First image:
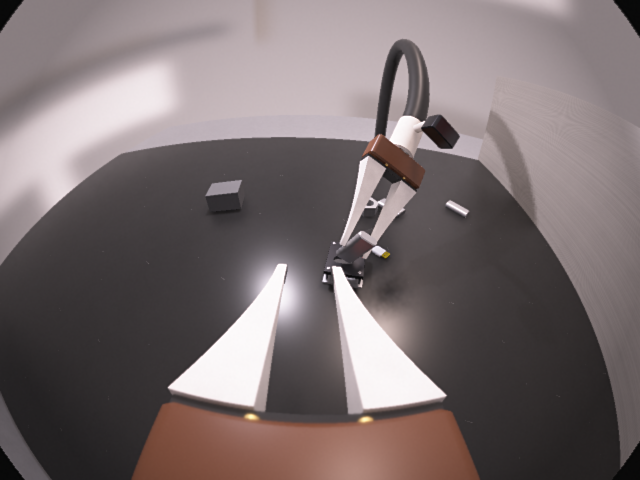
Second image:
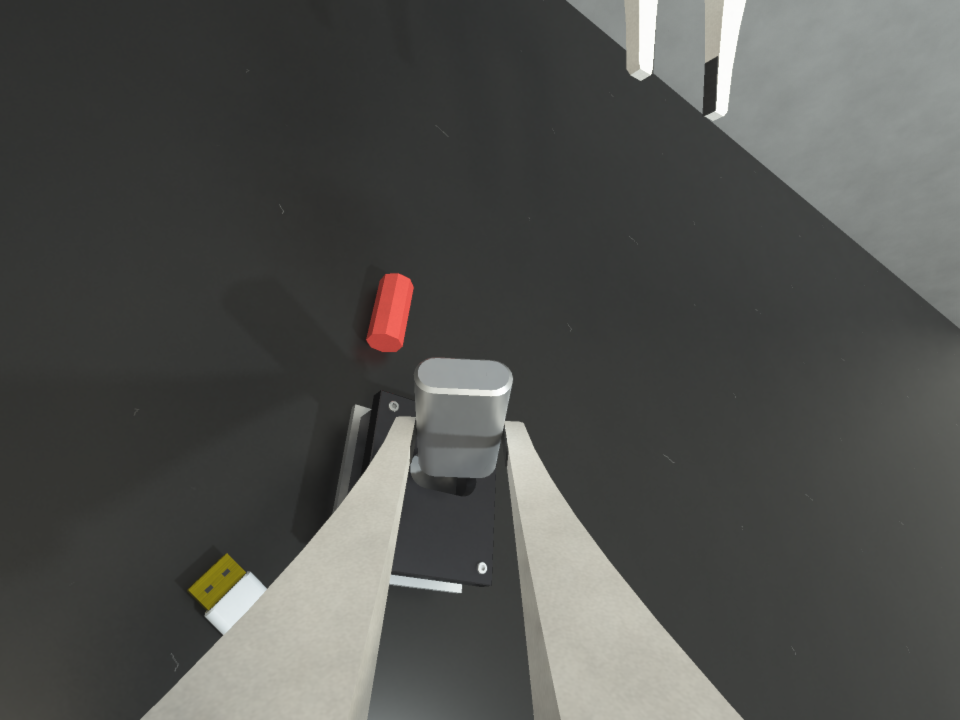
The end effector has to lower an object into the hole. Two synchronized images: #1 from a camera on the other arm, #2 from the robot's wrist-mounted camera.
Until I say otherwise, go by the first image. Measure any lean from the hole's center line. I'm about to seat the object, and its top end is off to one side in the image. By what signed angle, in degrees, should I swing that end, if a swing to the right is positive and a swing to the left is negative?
-31°
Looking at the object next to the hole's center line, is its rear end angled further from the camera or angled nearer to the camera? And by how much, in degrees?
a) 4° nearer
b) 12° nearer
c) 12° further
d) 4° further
b
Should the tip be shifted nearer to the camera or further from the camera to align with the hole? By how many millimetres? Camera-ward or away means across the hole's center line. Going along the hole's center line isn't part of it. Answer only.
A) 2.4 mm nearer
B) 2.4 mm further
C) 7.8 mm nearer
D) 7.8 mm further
B
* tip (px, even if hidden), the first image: [344, 256]
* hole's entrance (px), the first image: [343, 259]
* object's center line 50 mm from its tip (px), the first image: [366, 240]
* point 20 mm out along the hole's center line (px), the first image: [344, 249]
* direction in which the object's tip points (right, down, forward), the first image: [-0.48, 0.47, 0.74]
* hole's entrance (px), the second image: [444, 474]
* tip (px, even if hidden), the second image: [457, 462]
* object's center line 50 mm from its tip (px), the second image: [462, 385]
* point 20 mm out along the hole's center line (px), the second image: [474, 461]
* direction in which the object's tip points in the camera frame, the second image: [-0.07, 0.61, 0.79]
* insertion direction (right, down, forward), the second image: [-0.57, 0.37, 0.73]
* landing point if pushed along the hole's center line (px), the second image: [444, 467]
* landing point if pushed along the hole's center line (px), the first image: [343, 261]
